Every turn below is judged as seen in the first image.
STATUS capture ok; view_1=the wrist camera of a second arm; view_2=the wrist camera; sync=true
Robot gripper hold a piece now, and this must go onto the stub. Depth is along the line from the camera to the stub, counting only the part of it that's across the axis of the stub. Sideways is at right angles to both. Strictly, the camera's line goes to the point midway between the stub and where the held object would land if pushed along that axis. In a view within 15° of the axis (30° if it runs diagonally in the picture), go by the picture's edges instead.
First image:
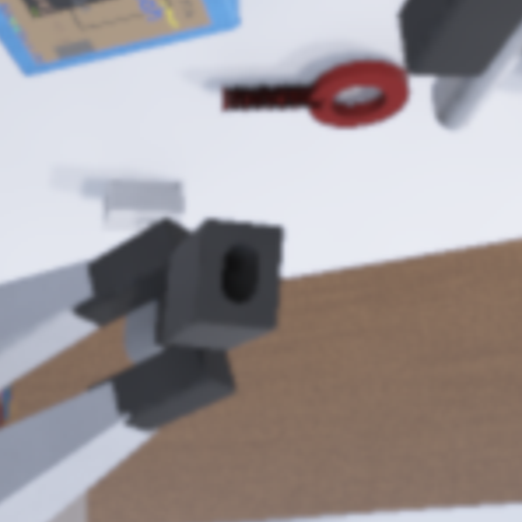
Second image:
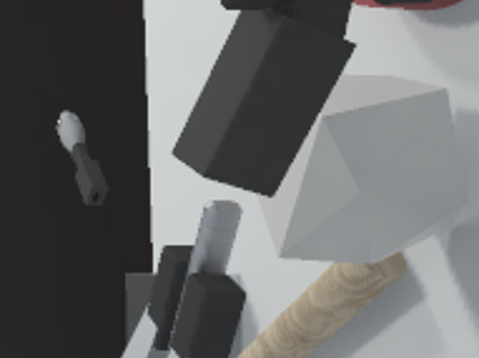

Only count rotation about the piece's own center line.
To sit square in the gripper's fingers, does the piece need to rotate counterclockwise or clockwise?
counterclockwise
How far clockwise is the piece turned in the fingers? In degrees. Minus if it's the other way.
14.6
